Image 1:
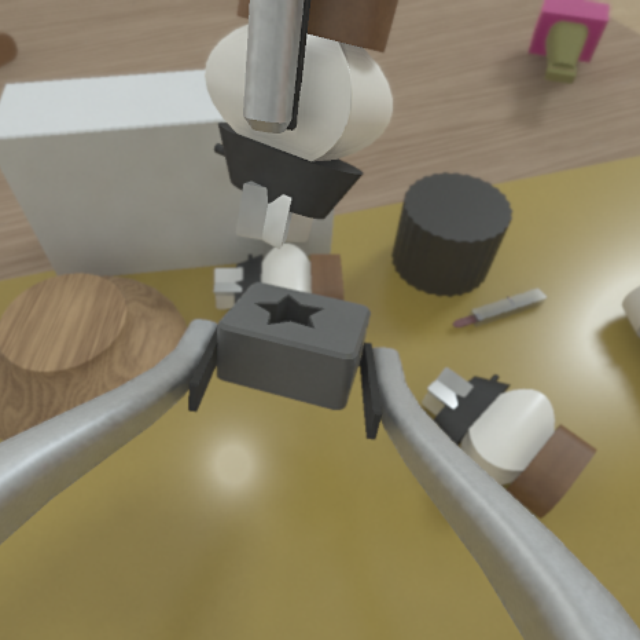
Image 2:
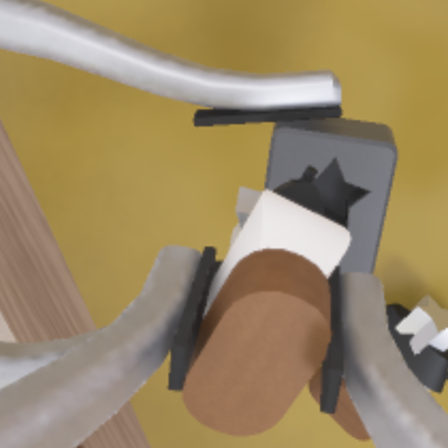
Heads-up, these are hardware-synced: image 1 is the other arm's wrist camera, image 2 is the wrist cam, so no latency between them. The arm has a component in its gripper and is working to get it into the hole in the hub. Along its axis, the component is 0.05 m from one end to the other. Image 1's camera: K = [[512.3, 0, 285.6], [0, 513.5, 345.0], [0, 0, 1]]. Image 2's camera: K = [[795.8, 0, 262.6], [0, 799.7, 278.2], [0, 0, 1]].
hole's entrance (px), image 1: (289, 311)
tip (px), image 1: (268, 234)
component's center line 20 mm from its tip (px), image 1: (288, 138)
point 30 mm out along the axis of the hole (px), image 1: (304, 195)
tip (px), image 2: (270, 213)
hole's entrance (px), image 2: (328, 197)
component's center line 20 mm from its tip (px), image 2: (264, 264)
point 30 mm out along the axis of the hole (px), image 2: (328, 252)
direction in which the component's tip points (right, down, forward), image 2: [0.05, -0.54, 0.84]
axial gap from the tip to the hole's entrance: 23.9 mm
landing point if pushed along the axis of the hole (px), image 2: (276, 174)
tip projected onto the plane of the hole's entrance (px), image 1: (260, 329)
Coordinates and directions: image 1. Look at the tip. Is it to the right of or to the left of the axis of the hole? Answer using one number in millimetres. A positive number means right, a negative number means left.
-6.9
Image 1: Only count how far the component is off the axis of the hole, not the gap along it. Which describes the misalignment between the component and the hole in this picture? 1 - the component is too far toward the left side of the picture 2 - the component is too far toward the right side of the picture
1
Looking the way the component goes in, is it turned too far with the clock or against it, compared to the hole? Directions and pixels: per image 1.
With it
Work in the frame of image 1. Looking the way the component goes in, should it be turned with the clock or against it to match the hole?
Against it
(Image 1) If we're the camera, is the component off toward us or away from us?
toward us
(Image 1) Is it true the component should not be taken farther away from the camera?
No
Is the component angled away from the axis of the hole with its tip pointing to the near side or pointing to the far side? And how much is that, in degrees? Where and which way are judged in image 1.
0°
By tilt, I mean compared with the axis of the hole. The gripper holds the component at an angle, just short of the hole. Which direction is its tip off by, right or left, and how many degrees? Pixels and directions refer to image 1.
Left, 6 degrees
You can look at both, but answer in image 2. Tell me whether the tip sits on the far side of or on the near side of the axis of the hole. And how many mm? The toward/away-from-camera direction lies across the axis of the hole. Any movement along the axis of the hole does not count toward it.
near side, 4.8 mm
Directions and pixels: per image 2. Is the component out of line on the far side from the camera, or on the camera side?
On the camera side, 4.8 mm.
